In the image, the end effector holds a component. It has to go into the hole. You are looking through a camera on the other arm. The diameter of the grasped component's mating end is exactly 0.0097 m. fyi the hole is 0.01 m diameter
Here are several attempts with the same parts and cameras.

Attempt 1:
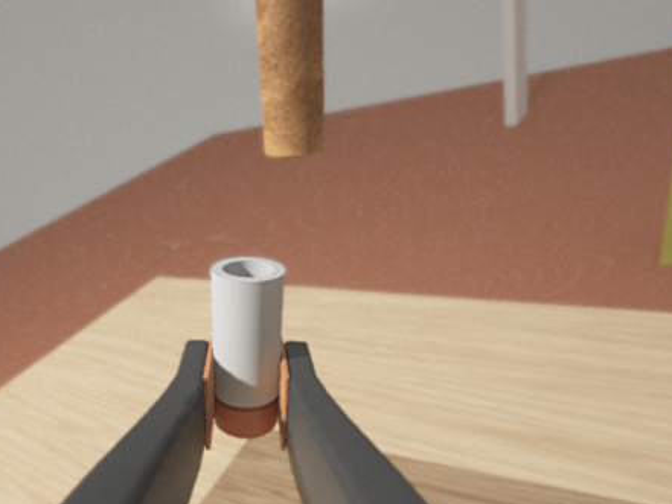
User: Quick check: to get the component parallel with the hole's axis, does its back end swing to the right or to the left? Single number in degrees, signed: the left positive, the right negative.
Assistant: -6

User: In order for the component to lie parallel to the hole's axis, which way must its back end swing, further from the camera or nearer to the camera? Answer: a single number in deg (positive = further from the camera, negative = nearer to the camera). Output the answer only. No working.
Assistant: 1

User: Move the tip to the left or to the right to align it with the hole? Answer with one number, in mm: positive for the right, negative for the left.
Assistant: -7

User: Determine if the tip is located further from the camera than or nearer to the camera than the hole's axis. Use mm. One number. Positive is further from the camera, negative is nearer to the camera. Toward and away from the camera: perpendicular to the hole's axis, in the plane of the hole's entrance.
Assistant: -4

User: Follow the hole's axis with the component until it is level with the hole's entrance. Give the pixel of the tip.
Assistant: [288, 276]

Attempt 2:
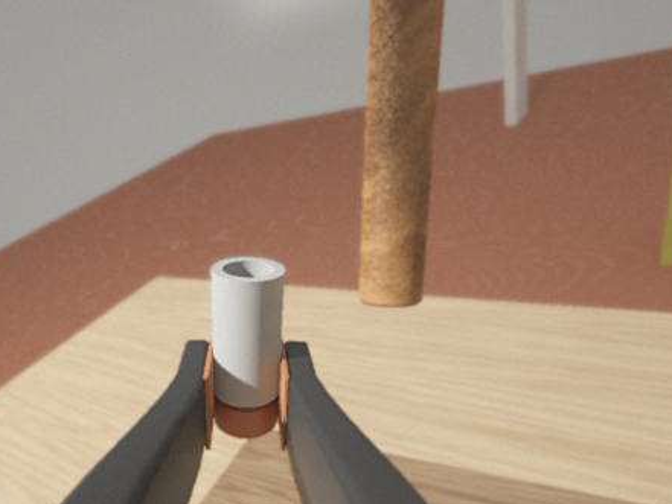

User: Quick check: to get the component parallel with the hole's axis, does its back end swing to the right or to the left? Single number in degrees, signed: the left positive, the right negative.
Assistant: -4

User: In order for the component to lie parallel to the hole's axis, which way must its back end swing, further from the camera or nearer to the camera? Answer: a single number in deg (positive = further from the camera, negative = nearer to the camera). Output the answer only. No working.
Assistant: -12

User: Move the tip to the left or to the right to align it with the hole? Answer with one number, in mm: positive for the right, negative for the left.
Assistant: -25

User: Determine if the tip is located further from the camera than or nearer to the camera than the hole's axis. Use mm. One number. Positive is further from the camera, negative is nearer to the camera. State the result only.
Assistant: -15

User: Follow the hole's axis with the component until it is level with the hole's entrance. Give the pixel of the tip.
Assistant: [388, 309]

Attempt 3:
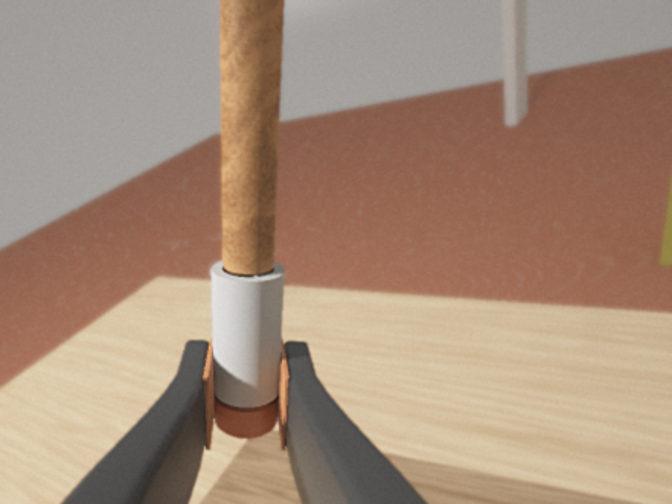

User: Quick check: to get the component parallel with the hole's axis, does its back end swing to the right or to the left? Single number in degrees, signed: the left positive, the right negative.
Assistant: 0

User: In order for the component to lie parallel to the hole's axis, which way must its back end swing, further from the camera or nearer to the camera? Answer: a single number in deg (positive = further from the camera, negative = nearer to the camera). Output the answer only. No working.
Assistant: 0

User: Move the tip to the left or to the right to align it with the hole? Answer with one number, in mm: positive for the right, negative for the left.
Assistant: 0

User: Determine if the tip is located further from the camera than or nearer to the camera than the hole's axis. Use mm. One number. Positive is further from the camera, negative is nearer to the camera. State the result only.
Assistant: 0

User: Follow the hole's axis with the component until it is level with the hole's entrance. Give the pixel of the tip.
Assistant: [248, 268]

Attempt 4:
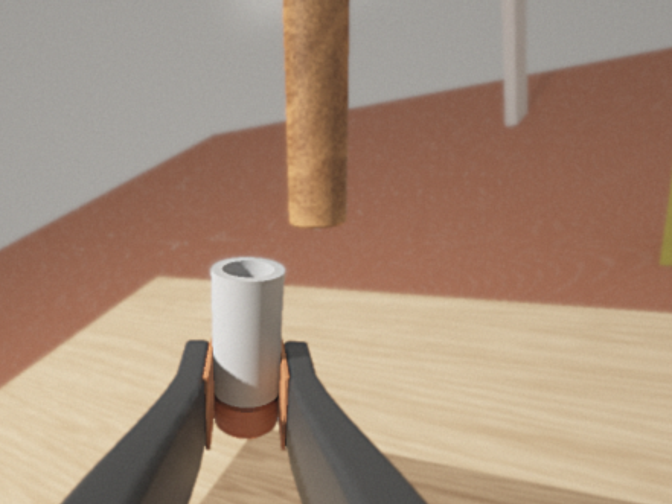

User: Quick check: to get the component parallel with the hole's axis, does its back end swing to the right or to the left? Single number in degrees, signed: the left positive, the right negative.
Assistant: -5

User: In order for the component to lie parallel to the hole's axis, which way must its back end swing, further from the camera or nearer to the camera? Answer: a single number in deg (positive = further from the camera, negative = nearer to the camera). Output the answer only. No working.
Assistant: -4

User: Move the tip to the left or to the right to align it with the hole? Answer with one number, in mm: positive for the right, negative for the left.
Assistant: -12

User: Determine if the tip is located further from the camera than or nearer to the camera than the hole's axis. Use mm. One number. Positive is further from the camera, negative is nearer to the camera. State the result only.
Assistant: -5

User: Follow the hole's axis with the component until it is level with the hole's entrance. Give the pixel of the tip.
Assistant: [313, 280]

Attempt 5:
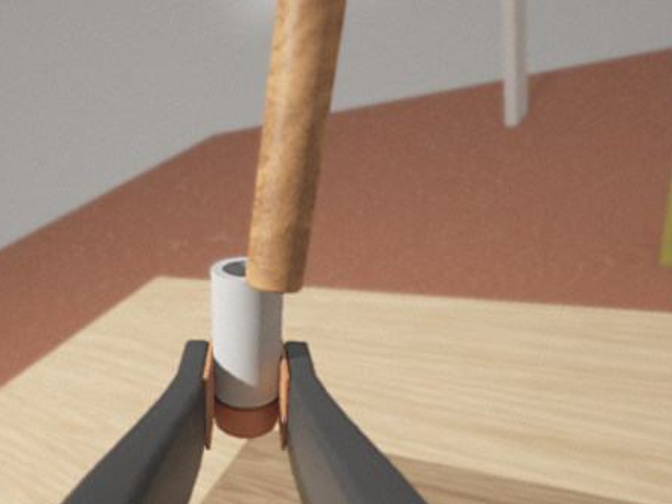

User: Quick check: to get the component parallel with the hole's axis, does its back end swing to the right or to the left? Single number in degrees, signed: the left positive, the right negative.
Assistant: 6

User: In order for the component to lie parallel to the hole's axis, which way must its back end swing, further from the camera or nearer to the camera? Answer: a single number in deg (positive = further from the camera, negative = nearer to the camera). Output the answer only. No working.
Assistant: -9

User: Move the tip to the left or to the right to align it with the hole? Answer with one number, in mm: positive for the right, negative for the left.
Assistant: -5

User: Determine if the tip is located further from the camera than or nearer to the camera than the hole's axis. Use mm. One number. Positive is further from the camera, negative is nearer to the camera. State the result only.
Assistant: -12

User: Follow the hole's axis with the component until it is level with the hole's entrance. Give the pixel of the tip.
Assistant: [273, 293]

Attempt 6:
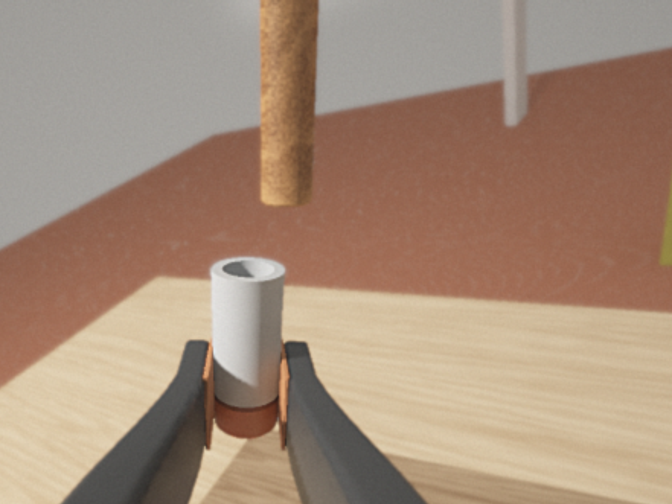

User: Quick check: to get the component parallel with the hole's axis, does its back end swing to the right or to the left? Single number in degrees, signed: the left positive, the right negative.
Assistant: -2

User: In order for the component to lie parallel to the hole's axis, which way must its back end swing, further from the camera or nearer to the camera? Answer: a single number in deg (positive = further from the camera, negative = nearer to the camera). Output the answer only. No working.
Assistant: -2

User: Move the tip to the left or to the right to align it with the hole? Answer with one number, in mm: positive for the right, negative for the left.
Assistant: -7

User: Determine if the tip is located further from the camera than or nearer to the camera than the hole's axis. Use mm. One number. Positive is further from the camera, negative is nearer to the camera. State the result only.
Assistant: 8

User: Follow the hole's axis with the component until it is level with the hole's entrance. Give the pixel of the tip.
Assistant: [284, 257]

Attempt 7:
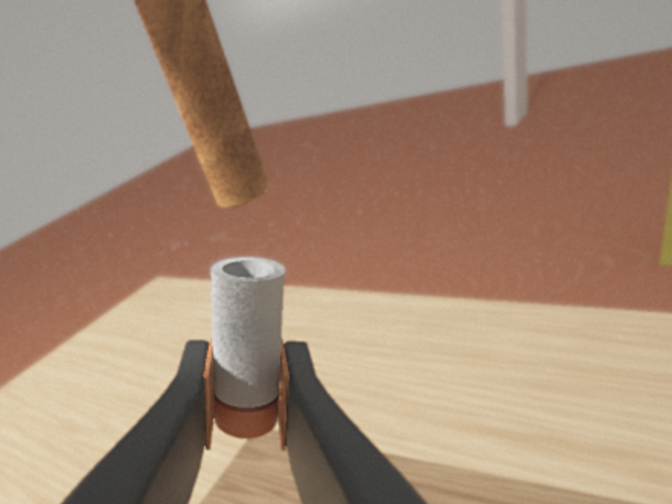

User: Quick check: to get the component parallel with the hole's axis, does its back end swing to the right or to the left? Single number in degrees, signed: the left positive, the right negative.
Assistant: -21

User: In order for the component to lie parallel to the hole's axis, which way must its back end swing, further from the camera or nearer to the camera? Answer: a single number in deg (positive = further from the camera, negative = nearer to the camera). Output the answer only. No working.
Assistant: 7

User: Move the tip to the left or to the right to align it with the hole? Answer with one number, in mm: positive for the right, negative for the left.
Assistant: 1

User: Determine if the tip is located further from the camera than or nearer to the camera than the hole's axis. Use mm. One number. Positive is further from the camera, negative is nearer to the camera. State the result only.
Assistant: -1

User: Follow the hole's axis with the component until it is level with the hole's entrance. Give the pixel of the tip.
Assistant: [243, 270]

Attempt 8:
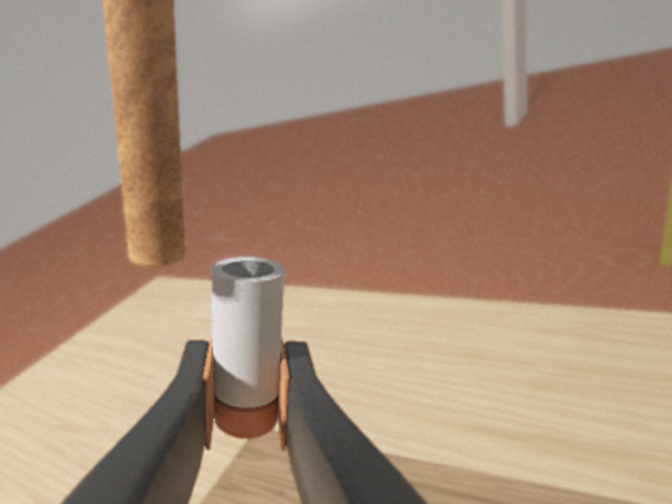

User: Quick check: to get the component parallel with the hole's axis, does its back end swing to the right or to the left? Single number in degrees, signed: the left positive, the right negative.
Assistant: 0

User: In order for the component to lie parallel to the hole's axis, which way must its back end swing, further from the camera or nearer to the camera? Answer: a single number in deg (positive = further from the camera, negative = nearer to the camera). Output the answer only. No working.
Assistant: 0

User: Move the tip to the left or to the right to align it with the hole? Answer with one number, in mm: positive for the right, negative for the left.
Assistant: 16

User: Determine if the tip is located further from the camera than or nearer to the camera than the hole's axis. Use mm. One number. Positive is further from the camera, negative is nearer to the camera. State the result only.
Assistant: -6

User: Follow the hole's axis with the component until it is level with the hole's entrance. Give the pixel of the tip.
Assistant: [159, 279]
